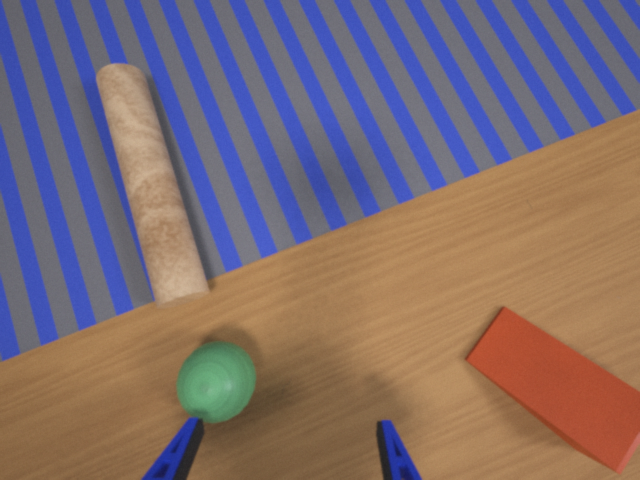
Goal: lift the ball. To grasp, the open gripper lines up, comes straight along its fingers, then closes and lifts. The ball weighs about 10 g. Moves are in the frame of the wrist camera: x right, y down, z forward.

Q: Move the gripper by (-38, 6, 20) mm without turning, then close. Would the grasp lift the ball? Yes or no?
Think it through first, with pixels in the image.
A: Open fingertips: (129, 413) and (277, 415)
Their height above the table: 13 mm
Way in: clear.
The fingers overlap it by 7 mm from their tips.
They only catch its edge, so the first finger pushes it aside.
Answer: No

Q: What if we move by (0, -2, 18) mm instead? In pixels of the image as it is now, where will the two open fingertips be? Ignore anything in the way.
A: (218, 397) and (369, 399)

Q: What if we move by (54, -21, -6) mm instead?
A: (352, 375) and (533, 377)

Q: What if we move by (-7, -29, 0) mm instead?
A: (185, 345) and (357, 347)

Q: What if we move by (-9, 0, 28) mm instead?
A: (204, 392) and (346, 394)
